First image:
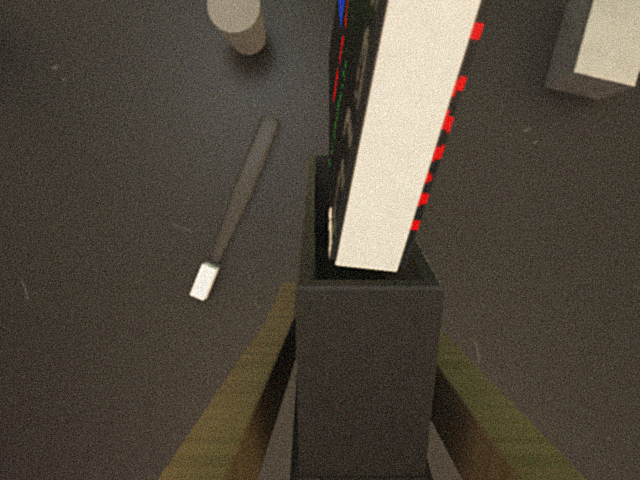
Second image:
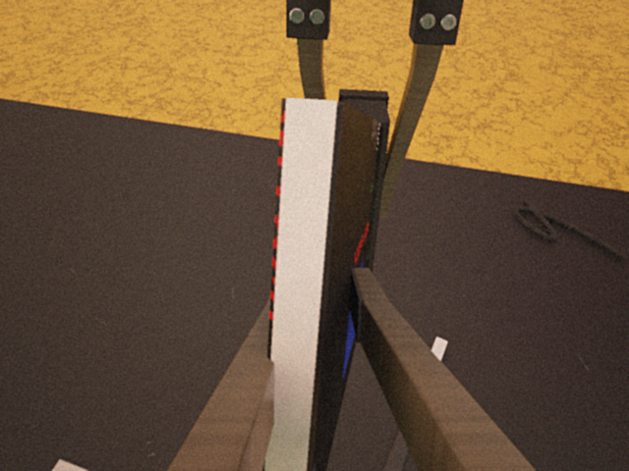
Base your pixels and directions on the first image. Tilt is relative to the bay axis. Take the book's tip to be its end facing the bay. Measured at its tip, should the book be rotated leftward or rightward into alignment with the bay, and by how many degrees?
Rightward, 8°
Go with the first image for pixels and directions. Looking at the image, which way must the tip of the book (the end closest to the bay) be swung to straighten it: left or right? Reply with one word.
right
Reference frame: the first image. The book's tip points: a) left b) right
a
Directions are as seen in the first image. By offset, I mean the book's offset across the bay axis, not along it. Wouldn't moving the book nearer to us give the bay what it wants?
No
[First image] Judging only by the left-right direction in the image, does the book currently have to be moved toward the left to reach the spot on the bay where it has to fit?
Yes
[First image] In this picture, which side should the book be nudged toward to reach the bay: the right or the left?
It should be nudged toward the left.
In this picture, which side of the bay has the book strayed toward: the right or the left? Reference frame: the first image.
It has strayed toward the right.
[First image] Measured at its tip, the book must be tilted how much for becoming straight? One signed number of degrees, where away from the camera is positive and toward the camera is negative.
-17°
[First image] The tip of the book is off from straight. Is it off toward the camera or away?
away
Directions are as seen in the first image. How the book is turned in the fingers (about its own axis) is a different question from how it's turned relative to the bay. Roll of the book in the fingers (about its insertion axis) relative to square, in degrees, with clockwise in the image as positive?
4°
